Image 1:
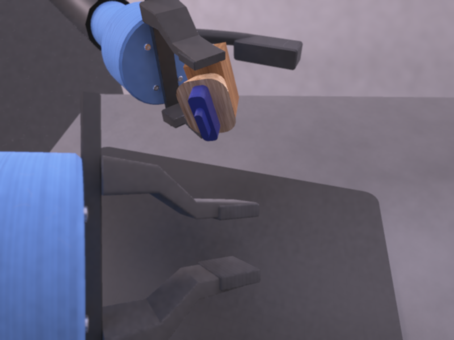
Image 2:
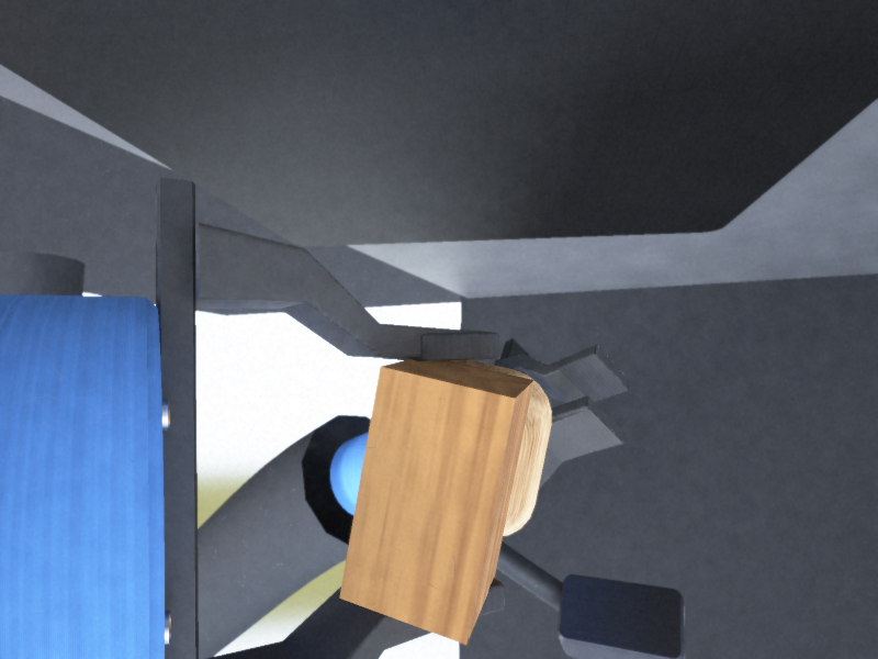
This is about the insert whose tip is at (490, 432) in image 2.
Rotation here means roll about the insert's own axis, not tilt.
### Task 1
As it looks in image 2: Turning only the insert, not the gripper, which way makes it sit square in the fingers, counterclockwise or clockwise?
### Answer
counterclockwise
